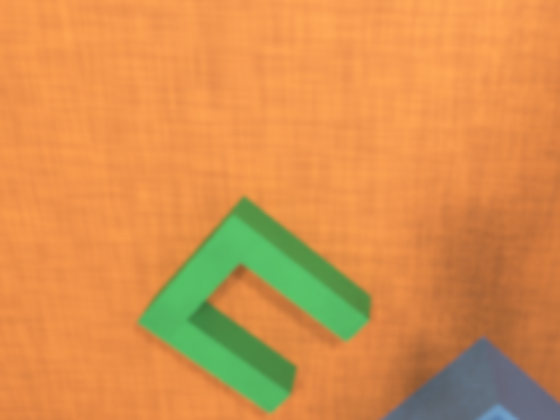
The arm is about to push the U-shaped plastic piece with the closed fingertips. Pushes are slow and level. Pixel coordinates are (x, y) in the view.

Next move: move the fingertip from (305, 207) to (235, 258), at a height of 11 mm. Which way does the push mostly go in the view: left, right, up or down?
left

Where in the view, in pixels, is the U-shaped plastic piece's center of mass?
(247, 300)

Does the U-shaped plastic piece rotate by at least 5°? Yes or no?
Yes
